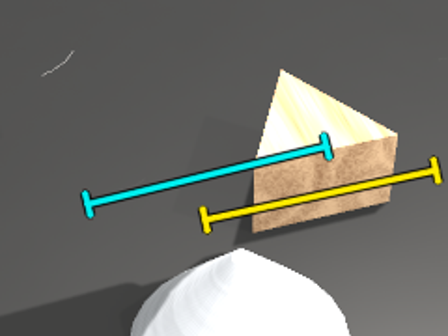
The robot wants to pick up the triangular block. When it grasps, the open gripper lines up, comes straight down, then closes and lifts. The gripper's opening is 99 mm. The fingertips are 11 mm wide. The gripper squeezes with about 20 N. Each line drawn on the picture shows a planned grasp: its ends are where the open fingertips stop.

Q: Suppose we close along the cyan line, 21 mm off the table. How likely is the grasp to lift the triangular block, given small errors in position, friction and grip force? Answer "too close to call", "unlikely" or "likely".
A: unlikely
